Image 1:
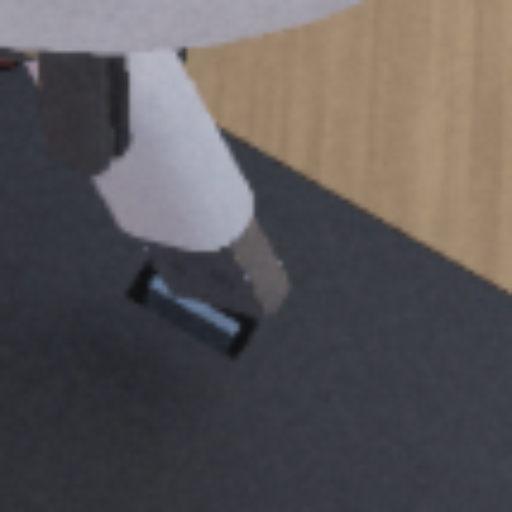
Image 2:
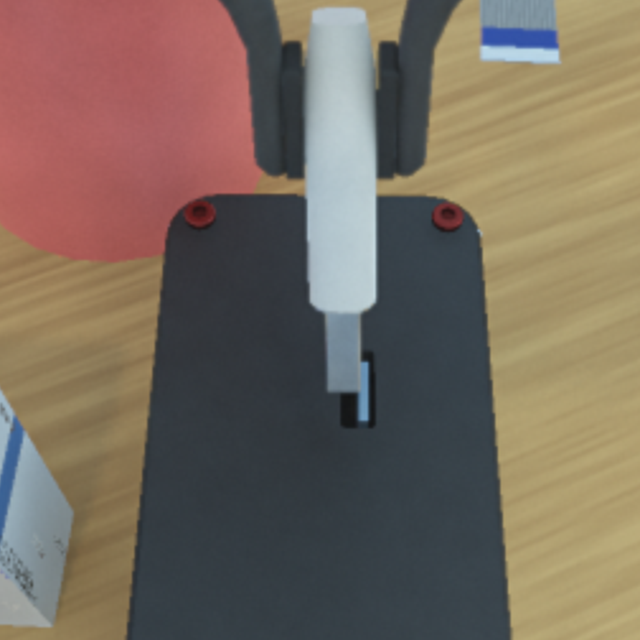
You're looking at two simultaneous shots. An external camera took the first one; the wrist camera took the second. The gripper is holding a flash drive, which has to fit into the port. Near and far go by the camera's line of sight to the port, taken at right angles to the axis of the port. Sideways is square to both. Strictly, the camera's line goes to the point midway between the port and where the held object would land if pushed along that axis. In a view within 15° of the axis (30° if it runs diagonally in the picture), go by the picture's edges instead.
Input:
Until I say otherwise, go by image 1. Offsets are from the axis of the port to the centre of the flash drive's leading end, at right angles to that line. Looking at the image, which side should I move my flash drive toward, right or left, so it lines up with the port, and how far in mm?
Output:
Left, 2.9 mm
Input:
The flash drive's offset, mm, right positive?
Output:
2.9 mm
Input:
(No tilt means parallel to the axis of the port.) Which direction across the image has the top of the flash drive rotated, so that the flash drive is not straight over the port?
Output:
Left
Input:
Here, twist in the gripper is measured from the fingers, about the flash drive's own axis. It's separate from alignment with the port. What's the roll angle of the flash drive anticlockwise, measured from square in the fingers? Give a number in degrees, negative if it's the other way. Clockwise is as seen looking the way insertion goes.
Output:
0
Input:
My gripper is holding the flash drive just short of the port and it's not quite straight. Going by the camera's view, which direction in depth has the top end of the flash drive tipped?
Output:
Away from the camera
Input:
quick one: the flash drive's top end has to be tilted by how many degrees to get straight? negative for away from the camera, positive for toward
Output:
+4°
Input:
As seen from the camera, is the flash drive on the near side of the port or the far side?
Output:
near
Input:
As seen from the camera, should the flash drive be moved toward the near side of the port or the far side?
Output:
far
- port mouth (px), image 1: (192,308)
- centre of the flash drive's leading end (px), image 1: (231,291)
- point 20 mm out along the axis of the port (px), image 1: (225,219)
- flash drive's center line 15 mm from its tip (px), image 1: (176,193)
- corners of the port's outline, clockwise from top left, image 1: (149,256), (260,321), (235,361), (123,295)
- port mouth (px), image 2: (357,388)
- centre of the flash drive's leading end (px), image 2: (343,370)
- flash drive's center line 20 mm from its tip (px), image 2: (341,234)
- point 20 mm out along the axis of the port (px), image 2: (362,320)
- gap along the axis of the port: 12.1 mm
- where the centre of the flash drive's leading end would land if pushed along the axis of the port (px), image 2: (342,408)
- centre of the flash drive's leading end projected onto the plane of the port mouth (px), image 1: (210,343)
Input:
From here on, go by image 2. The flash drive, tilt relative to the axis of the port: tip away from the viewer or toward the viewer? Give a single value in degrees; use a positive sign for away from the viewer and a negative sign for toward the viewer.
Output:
-33
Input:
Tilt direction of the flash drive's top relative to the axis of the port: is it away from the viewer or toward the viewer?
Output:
away
